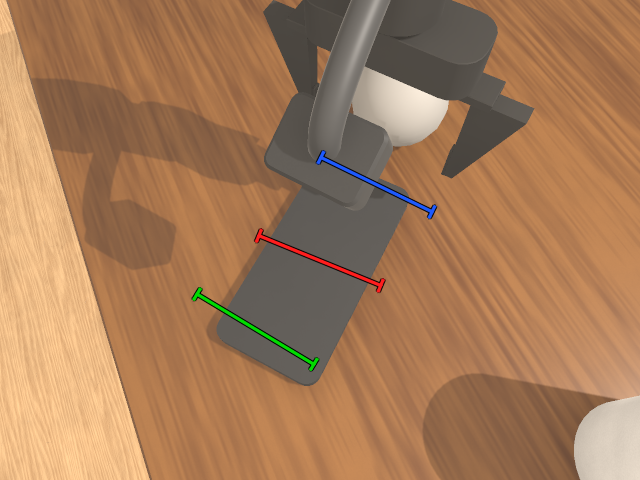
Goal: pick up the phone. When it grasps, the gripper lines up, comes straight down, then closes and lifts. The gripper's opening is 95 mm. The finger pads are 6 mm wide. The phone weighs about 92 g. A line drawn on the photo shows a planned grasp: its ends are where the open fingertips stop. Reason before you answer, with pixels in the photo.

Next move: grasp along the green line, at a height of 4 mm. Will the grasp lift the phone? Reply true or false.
Open fingertips: [197, 294] and [313, 364]
Way in: a finger hits the phone at [311, 366].
Answer: false
